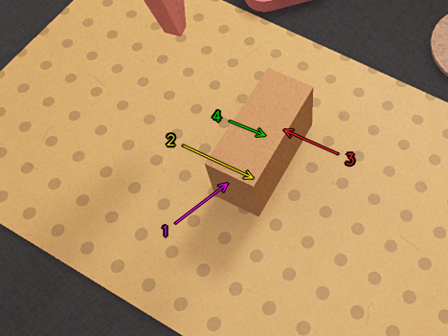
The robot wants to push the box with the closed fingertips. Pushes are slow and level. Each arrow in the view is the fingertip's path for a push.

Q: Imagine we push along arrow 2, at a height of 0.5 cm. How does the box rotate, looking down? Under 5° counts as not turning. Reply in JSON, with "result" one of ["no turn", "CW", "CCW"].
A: {"result": "CCW"}
